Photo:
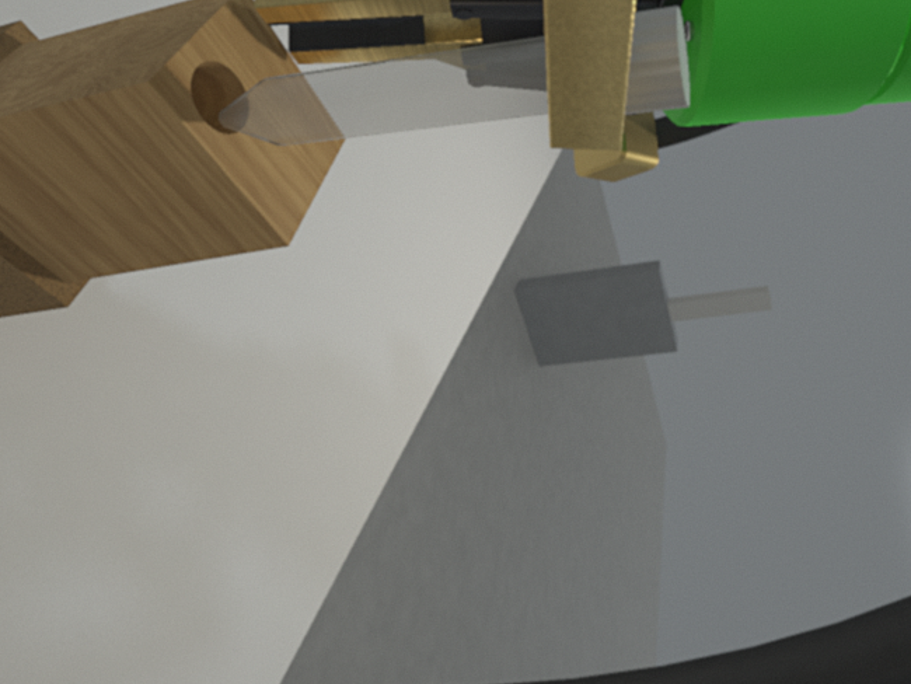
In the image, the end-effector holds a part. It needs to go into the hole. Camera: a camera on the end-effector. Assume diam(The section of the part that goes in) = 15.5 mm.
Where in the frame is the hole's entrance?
(221, 97)

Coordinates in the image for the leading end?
(225, 118)

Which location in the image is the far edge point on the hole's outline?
(246, 92)

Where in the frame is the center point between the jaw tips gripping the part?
(587, 87)

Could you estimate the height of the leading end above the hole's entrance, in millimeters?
3

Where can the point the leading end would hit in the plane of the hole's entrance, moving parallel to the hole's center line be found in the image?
(213, 121)

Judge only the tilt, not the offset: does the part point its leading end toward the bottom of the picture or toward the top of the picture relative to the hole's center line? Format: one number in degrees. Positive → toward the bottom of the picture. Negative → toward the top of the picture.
-3.8

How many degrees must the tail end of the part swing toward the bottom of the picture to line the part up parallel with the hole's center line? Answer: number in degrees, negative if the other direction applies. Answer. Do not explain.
-3.8

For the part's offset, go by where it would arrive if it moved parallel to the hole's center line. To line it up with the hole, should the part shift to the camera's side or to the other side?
the other side

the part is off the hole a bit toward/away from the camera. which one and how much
toward, 5 mm

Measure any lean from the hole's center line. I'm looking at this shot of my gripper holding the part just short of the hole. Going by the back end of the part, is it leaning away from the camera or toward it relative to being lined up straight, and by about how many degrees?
Toward the camera, 1.9°

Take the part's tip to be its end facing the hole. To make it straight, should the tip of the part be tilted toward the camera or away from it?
The tip should be tilted 1.9° toward the camera.
